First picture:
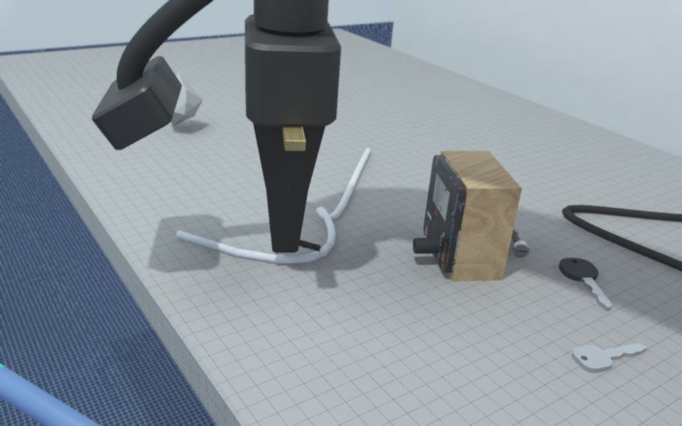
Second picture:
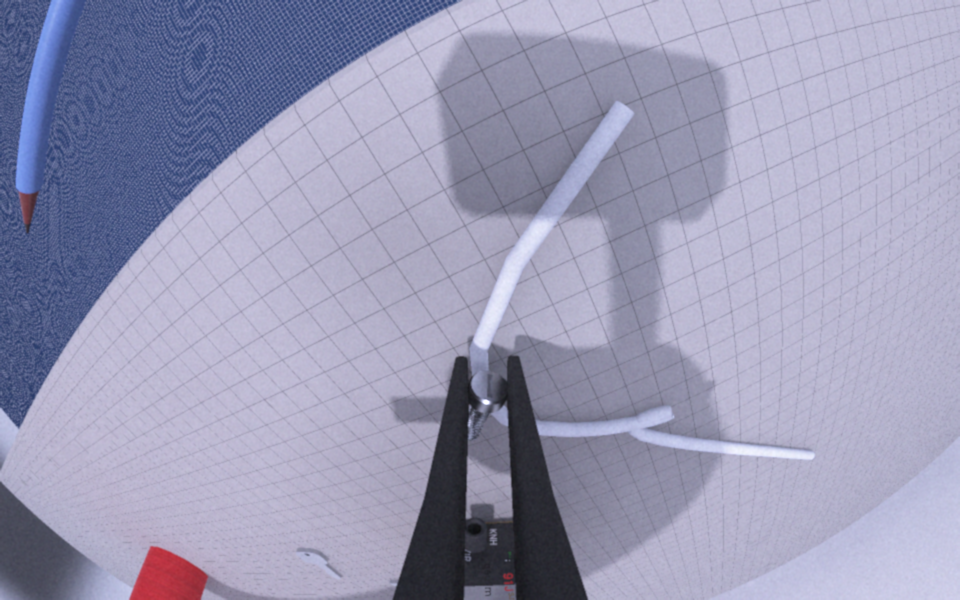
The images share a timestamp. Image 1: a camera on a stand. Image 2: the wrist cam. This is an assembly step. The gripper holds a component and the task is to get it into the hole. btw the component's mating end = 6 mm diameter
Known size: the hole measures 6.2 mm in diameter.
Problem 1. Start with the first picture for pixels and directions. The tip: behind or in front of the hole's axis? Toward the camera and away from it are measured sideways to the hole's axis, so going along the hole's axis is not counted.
behind

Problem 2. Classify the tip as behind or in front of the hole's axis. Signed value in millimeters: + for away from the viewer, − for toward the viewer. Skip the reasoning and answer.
1.1

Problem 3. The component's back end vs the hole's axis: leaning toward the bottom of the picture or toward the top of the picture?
up

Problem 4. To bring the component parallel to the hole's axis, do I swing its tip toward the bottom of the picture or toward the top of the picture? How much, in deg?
17° up

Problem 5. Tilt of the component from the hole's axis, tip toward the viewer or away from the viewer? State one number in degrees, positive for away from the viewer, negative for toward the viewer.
-6

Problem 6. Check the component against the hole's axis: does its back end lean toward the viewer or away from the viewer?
away
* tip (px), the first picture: (320, 248)
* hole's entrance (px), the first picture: (414, 246)
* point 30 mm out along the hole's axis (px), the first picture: (371, 246)
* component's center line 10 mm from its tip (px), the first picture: (306, 244)
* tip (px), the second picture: (470, 433)
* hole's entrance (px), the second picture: (474, 527)
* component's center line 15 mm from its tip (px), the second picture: (480, 409)
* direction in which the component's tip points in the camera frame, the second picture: [-0.22, 0.72, 0.66]
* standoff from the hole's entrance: 64.2 mm
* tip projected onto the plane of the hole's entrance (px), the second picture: (475, 525)
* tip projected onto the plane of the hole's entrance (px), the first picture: (414, 247)

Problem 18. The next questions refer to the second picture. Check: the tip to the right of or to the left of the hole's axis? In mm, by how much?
0.6 mm right

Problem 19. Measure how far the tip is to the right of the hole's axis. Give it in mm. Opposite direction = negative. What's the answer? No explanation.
0.6
